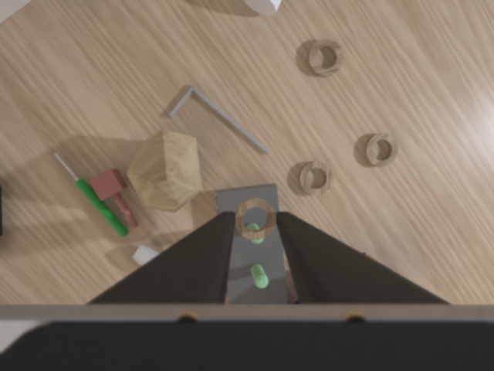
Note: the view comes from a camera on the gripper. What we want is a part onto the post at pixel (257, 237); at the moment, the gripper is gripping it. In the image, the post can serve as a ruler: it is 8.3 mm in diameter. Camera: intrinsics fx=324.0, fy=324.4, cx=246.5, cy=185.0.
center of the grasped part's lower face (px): [254, 218]
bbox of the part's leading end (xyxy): [234, 197, 274, 237]
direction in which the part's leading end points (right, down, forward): [-0.13, -0.12, 0.98]
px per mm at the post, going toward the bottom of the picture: 1.6
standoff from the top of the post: 4 mm
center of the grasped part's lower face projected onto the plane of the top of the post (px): [253, 216]
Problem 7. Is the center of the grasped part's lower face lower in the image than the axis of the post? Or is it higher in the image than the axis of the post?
higher
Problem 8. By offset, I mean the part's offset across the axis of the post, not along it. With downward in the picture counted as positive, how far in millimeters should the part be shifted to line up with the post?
+13 mm
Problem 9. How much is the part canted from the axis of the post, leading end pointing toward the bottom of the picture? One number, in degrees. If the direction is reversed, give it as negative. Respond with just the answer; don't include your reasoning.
-0.8
